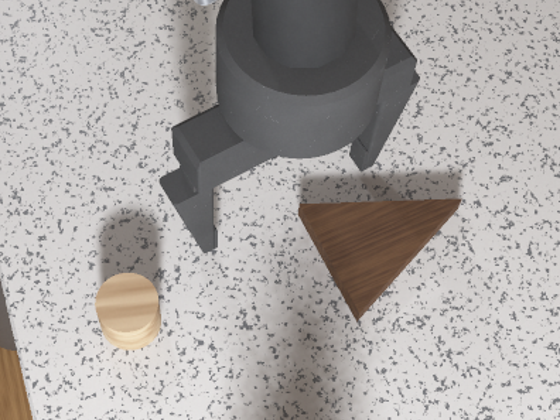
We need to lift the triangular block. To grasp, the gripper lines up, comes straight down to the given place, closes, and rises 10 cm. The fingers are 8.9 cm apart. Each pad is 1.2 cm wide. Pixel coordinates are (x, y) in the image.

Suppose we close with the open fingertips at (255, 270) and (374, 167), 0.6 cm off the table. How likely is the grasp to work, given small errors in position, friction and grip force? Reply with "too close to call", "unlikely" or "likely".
too close to call
